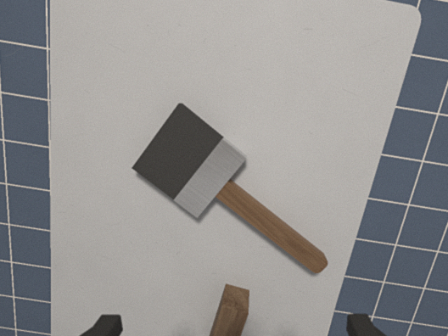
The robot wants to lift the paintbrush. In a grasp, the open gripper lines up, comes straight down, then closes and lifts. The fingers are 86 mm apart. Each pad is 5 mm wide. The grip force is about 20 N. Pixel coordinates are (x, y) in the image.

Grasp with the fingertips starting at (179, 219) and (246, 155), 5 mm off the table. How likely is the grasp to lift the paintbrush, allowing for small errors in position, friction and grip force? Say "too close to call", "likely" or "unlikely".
too close to call
